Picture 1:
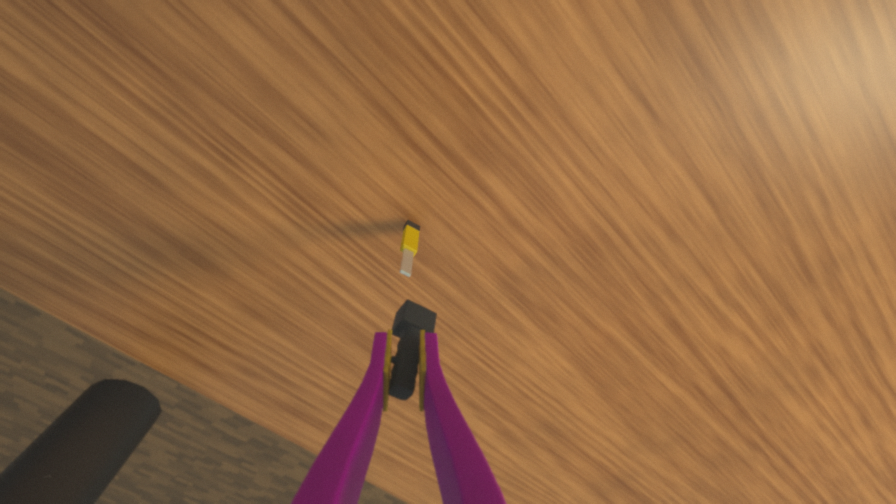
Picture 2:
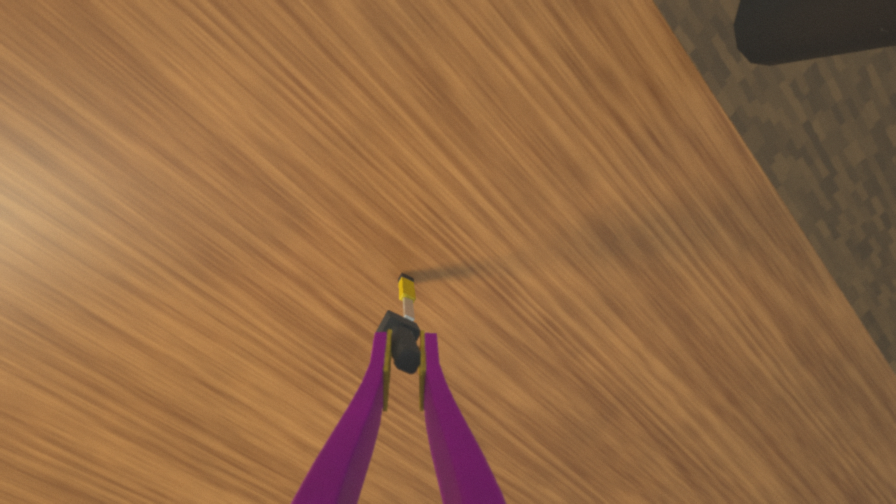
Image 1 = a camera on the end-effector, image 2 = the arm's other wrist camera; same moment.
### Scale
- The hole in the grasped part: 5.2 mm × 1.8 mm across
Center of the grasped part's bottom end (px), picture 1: [416, 312]
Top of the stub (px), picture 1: [405, 274]
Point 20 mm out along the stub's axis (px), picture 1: [401, 300]
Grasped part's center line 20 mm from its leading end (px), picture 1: [408, 353]
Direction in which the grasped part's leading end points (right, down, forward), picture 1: [0.08, -0.61, 0.78]
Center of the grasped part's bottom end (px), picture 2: [396, 327]
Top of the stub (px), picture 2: [409, 318]
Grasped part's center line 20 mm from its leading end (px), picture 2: [402, 344]
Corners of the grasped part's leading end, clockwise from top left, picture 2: [387, 309], [417, 323], [405, 345], [375, 331]
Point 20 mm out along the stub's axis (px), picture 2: [411, 340]
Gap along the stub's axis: 20 mm
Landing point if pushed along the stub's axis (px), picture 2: [396, 306]
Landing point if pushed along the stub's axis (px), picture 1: [418, 286]
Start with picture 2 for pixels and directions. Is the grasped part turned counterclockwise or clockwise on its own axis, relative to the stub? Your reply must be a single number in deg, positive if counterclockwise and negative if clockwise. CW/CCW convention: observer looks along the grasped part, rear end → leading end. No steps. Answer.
-1
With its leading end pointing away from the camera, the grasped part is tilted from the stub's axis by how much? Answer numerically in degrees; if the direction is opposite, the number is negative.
10
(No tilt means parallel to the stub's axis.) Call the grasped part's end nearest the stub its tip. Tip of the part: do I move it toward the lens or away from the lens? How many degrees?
Toward the lens, 10°
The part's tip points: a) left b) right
a
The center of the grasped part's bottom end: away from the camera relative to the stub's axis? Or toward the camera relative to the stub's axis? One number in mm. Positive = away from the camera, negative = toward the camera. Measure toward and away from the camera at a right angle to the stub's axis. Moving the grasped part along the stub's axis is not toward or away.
-6
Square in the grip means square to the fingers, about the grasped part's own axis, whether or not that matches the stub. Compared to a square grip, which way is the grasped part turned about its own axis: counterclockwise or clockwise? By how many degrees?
27 deg clockwise
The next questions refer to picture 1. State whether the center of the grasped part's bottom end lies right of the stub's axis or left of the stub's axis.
Right
